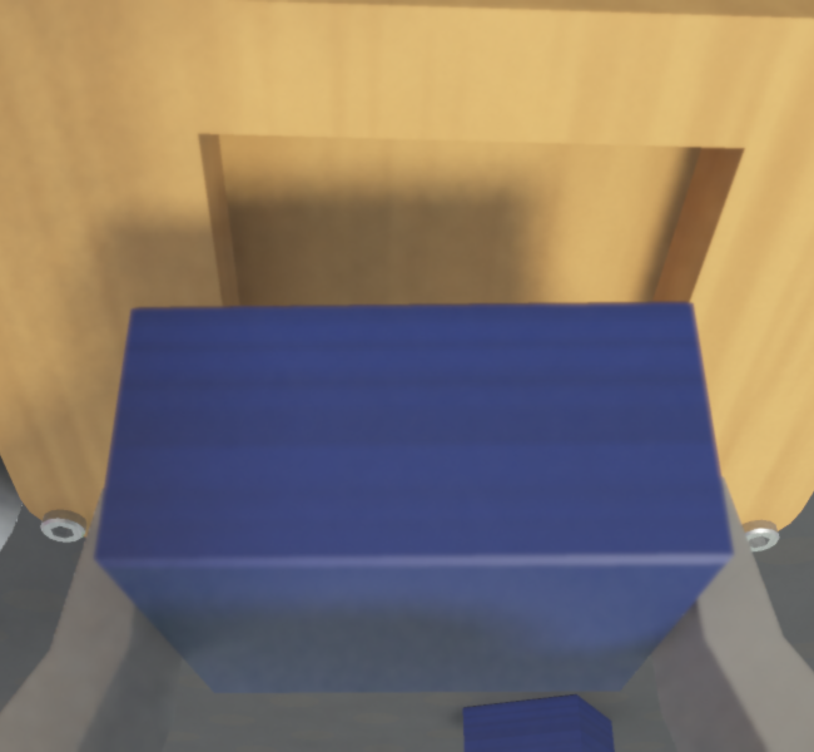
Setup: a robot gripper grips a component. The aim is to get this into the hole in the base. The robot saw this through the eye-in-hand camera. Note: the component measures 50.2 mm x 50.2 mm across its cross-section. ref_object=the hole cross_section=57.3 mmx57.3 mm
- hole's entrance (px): (453, 328)
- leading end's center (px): (413, 423)
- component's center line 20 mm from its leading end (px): (414, 600)
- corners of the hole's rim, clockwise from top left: (197, 133), (745, 148), (631, 463), (243, 457)
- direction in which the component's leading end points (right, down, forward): [0.00, -0.88, 0.48]
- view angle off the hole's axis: 47°
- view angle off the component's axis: 64°
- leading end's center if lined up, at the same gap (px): (459, 445)
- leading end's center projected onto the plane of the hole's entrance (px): (411, 305)
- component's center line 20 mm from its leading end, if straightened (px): (416, 584)
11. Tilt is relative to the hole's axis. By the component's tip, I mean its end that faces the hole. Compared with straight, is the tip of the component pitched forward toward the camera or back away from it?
The tip is pitched forward toward the camera.
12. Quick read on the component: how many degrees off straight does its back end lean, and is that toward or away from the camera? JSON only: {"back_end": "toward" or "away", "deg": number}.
{"back_end": "away", "deg": 12}
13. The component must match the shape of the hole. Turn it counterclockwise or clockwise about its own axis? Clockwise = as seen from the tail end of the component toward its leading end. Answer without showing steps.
clockwise
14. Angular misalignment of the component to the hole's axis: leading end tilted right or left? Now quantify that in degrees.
right, 1°
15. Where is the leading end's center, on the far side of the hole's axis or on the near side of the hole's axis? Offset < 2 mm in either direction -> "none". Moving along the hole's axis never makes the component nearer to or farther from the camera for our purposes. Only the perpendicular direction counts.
near side
